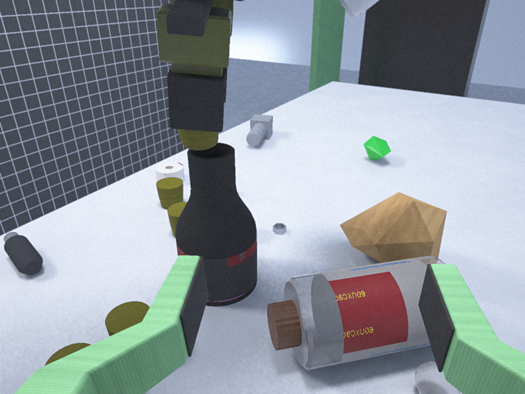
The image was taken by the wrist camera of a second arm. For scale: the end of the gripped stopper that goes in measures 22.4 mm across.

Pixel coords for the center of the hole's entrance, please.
(211, 150)
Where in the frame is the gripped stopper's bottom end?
(200, 140)
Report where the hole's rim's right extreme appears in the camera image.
(231, 149)
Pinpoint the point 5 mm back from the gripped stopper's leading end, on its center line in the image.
(199, 132)
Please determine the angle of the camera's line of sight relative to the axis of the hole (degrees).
68.8°
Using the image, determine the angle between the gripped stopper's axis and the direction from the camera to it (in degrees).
59.6°
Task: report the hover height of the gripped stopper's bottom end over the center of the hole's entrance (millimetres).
9 mm
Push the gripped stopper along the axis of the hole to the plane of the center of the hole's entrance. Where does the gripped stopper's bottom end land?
(201, 156)
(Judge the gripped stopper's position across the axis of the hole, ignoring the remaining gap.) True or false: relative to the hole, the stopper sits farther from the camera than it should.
False
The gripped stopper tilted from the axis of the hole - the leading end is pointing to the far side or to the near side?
Far side
